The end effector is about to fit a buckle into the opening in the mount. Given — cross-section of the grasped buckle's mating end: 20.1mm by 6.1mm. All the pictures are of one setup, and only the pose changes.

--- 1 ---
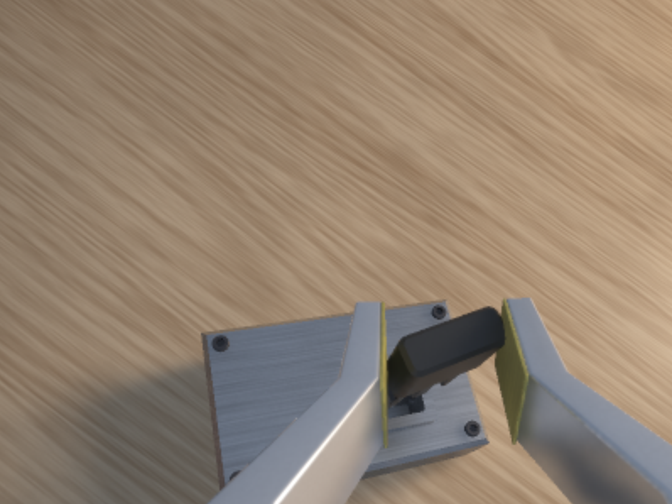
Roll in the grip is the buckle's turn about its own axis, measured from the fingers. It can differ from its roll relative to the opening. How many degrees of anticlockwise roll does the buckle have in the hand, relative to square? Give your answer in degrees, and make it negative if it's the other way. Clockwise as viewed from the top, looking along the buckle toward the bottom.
23

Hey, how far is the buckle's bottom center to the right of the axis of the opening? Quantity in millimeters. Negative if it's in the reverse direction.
1.9

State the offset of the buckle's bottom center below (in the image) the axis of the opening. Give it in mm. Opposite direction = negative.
-0.4

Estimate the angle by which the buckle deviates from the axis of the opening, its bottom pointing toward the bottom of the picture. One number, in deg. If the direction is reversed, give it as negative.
-1
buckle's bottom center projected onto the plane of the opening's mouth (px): (397, 405)

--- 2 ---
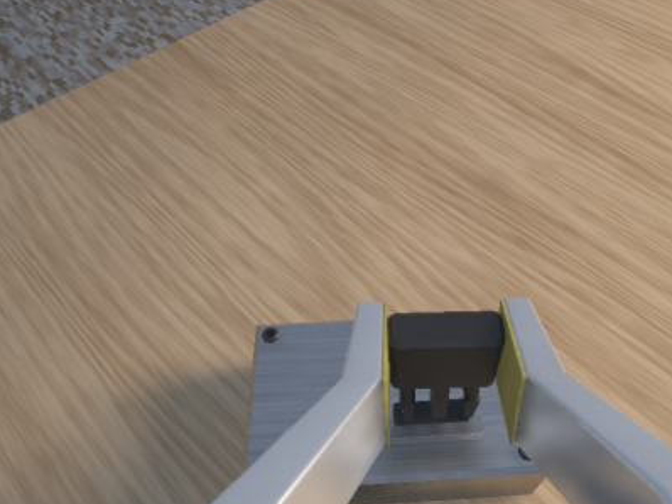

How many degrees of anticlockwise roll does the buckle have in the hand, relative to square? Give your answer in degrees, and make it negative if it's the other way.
0

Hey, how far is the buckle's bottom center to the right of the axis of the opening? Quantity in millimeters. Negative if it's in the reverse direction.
1.7

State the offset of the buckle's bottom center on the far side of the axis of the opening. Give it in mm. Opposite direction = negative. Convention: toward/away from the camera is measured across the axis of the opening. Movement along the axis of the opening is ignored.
-0.9

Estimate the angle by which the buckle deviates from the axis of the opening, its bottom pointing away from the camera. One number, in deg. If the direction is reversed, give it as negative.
-4
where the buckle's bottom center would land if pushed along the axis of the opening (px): (436, 415)

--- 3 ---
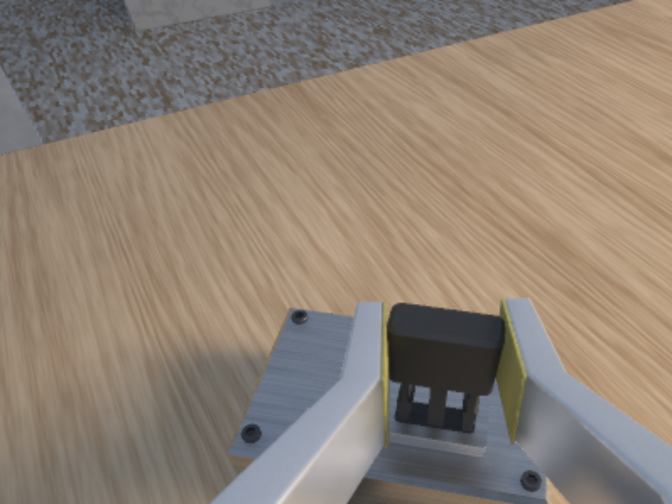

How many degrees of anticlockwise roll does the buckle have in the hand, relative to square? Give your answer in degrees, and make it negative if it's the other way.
-11

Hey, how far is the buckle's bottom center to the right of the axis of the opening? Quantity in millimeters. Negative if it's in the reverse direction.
0.3

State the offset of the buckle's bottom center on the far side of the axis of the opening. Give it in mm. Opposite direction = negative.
0.0

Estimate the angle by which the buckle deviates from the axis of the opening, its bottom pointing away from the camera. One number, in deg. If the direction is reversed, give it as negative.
0
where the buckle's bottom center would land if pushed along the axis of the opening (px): (436, 416)

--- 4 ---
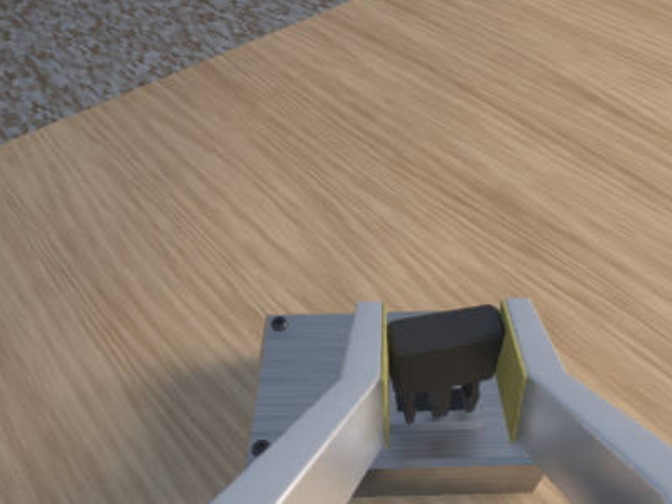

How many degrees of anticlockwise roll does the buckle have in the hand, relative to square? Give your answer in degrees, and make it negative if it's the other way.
10

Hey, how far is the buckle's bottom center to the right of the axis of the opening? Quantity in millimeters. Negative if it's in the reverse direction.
1.5

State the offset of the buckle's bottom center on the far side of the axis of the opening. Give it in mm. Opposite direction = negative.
-4.7

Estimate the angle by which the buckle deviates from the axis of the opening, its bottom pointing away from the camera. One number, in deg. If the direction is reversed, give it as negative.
0
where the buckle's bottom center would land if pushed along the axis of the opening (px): (437, 415)
